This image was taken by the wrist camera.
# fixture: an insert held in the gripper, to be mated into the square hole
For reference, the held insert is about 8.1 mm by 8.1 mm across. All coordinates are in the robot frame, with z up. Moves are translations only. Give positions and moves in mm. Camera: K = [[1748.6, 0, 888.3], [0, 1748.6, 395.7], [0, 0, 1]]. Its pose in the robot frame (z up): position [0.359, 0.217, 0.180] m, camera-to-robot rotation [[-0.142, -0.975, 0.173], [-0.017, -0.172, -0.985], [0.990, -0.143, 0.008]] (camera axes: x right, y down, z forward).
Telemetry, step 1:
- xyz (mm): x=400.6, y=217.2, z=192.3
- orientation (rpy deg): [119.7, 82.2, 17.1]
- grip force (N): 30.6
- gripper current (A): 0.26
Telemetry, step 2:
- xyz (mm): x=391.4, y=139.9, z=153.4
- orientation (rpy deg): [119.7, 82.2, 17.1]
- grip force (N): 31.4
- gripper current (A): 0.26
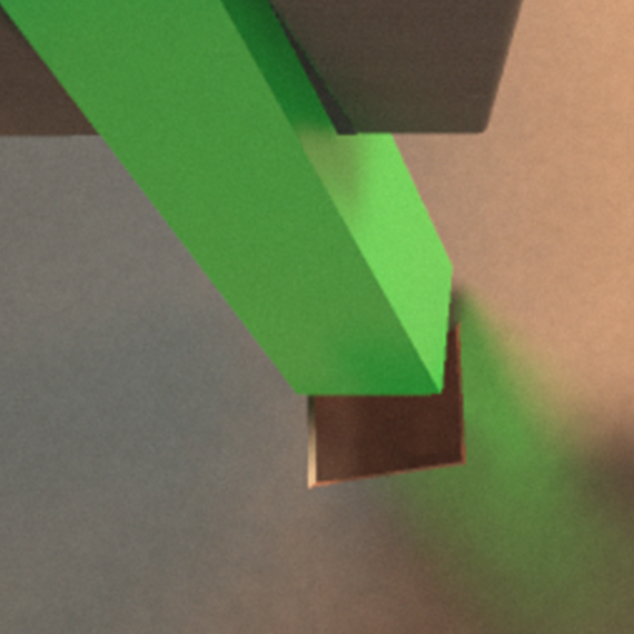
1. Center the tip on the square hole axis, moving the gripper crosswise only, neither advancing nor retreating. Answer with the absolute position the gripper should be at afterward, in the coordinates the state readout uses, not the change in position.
x=387.5, y=140.7, z=153.3

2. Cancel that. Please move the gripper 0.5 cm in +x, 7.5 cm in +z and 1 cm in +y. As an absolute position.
x=396.4, y=149.9, z=228.4

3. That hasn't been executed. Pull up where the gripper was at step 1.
x=400.6, y=217.2, z=192.3
